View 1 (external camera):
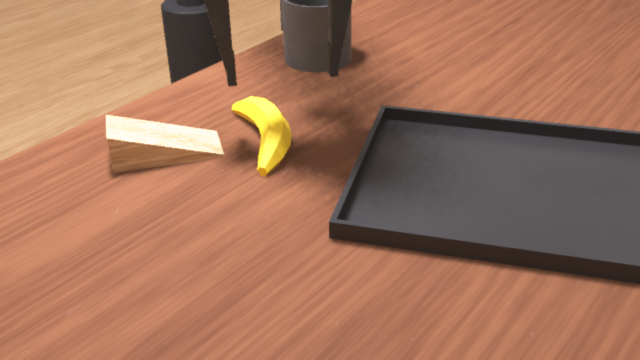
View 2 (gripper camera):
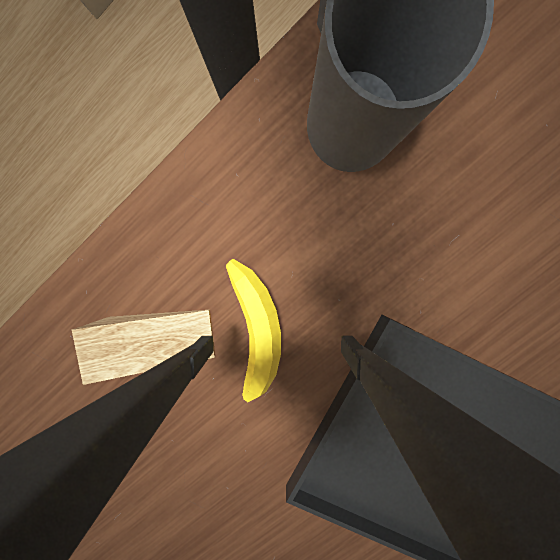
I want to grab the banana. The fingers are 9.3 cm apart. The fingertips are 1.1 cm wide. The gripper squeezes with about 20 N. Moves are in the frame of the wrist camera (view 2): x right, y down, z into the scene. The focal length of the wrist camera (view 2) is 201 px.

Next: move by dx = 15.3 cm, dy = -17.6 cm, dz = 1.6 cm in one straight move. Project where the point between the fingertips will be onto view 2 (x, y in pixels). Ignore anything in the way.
(465, 120)

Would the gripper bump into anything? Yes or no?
Yes
